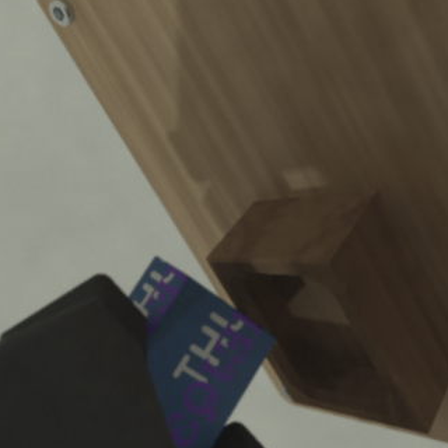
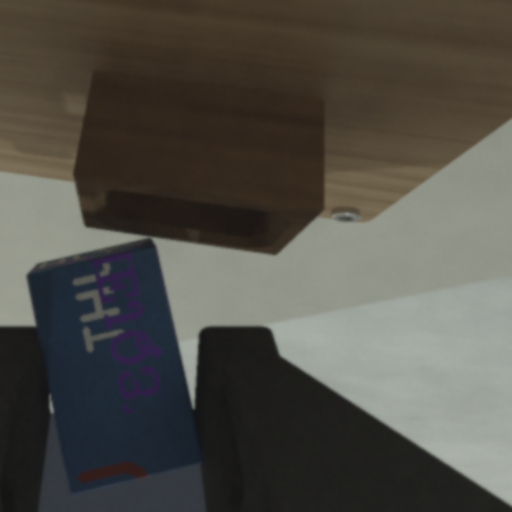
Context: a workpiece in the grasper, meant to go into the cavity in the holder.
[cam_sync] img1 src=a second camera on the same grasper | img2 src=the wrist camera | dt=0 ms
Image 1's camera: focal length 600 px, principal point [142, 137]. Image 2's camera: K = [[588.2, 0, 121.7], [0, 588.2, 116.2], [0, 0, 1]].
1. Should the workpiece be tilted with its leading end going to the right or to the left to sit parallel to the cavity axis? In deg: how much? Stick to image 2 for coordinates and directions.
right, 21°
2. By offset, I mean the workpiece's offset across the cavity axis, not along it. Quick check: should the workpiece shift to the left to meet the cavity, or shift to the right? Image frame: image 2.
It should shift to the right.
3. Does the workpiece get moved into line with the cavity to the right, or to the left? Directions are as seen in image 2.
right
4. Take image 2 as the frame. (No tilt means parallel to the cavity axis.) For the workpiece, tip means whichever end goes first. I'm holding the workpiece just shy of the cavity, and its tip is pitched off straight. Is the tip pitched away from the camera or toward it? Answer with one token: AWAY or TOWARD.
TOWARD
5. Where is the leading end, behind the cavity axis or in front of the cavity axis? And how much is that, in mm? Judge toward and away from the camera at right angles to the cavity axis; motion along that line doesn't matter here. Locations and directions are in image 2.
behind, 6 mm
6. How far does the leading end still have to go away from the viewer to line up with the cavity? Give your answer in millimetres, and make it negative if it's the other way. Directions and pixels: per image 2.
-6
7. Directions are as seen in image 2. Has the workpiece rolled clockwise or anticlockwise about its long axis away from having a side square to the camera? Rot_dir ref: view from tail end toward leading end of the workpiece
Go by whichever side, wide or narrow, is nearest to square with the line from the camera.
anticlockwise
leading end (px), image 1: [215, 295]
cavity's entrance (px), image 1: [308, 342]
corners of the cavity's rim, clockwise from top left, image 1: [231, 278], [318, 282], [392, 412], [300, 391]
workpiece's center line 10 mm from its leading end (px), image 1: [171, 365]
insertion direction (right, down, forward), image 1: [0.62, -0.53, 0.58]
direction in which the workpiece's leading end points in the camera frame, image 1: [0.56, -0.81, 0.17]
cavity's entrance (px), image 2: [187, 221]
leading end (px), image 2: [92, 254]
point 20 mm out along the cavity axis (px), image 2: [167, 405]
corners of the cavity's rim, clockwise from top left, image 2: [101, 191], [286, 217], [259, 247], [105, 224]
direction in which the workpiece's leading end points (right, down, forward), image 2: [-0.22, -0.97, 0.10]
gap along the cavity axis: 4 mm
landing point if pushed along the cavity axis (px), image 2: [97, 221]
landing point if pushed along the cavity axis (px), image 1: [233, 273]
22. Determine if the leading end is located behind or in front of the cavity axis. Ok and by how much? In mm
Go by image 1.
in front, 2 mm
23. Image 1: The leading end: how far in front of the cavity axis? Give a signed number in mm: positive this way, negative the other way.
2
